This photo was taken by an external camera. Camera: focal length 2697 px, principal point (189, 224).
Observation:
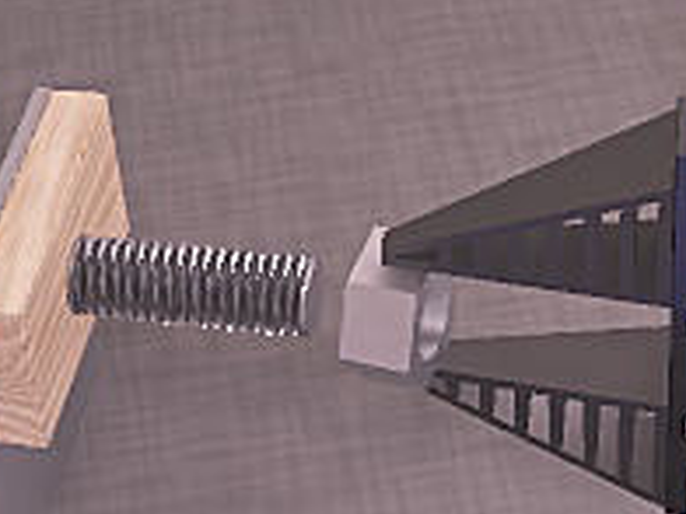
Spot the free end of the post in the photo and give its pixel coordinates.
(315, 297)

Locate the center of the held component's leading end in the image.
(365, 301)

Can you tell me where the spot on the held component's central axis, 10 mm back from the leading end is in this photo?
(406, 310)

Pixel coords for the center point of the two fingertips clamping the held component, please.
(386, 304)

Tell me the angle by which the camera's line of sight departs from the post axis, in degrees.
78

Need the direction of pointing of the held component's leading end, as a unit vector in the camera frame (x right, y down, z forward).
[-0.91, -0.19, 0.36]

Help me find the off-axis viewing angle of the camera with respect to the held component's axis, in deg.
73

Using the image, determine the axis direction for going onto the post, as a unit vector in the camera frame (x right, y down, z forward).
[-0.96, -0.09, 0.25]

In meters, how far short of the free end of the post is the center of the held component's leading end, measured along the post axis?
0.0113 m

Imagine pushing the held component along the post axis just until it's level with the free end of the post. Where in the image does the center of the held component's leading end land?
(317, 297)

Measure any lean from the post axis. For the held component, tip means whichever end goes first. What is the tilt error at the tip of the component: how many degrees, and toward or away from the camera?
7° away from the camera

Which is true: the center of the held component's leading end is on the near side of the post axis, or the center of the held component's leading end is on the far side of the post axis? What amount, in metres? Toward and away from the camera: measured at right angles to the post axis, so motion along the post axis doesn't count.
Hard to tell from this view: probably between 0.0000 m and 0.0170 m to the far side. A closer look or another angle would help.

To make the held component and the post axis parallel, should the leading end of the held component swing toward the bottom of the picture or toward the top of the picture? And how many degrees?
6 degrees down

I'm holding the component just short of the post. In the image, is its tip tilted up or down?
Up

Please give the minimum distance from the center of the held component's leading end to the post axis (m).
0.0029
